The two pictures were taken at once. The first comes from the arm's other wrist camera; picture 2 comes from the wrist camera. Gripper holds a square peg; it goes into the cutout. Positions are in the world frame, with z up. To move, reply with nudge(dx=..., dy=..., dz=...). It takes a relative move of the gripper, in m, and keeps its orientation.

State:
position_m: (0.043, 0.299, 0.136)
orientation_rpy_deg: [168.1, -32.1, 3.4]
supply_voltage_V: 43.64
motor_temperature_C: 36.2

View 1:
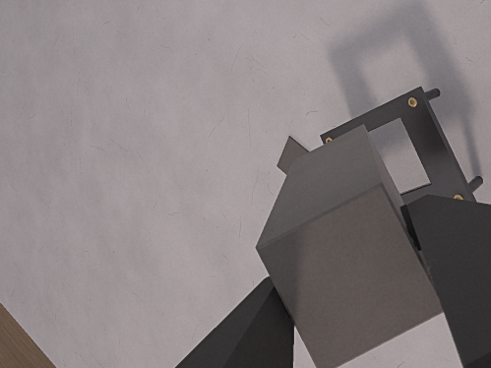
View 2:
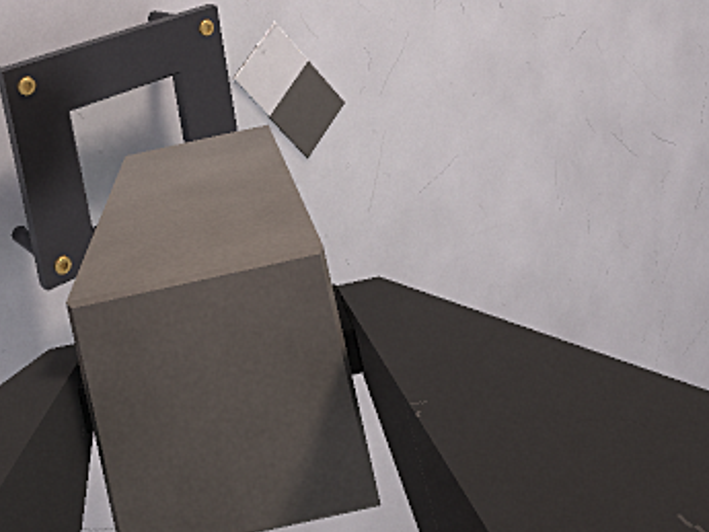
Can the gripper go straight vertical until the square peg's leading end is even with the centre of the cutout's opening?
nudge(dx=0.000, dy=0.000, dz=-0.044)
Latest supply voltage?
43.64 V
